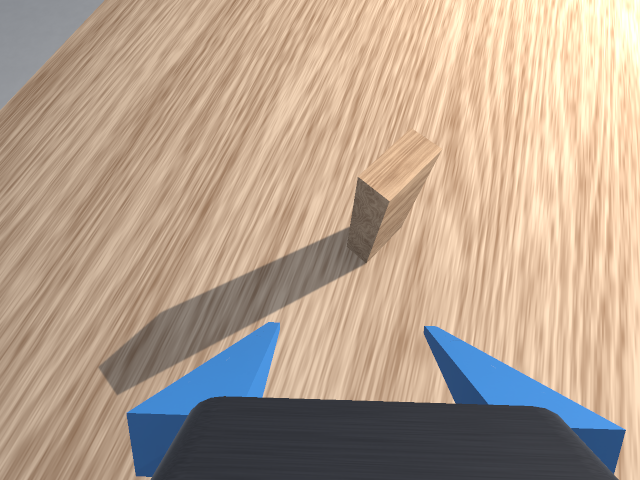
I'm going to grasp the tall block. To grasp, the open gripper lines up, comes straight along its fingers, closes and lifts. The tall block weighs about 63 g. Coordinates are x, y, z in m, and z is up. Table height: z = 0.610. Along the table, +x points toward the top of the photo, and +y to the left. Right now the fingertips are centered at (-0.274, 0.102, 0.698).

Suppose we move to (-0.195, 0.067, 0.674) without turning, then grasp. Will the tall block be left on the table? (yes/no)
no

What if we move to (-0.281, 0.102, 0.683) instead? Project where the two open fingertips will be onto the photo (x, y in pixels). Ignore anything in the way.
(283, 342) and (417, 346)

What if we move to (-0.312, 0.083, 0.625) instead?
(320, 398) and (428, 401)
